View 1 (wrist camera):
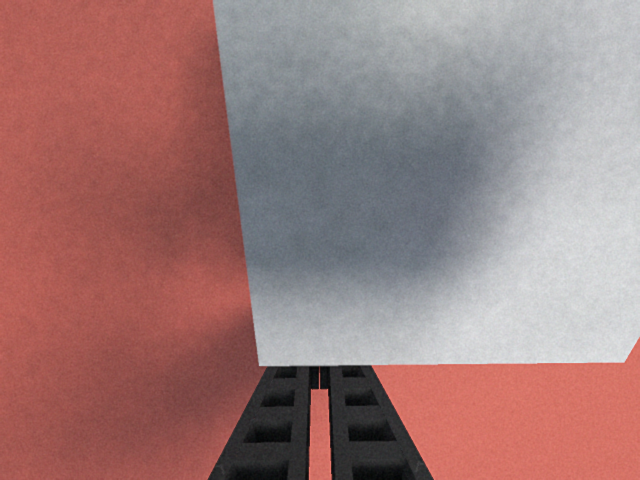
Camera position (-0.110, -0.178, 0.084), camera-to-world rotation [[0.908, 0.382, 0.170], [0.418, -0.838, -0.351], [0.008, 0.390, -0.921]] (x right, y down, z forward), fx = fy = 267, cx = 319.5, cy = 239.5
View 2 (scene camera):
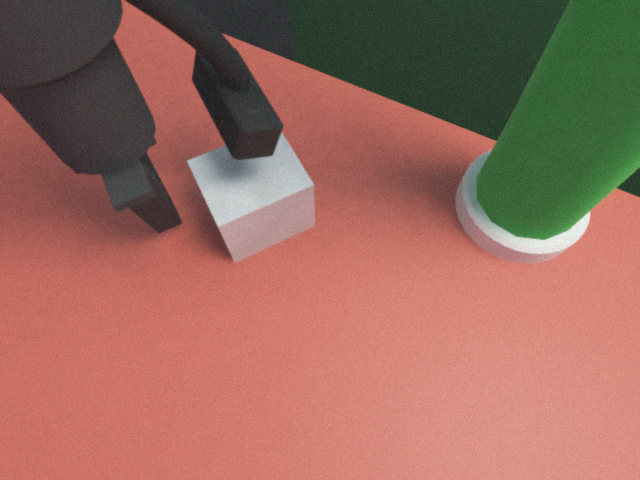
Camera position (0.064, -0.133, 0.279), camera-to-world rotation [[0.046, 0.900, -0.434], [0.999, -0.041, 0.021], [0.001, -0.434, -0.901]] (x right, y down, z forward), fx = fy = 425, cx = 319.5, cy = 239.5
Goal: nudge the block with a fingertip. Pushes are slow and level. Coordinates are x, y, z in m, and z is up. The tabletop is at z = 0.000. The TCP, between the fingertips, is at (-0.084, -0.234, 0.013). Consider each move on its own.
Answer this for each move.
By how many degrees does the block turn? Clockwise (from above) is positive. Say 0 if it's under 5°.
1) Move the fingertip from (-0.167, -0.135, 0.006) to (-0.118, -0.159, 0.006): 0
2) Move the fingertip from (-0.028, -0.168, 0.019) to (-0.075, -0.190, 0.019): 32
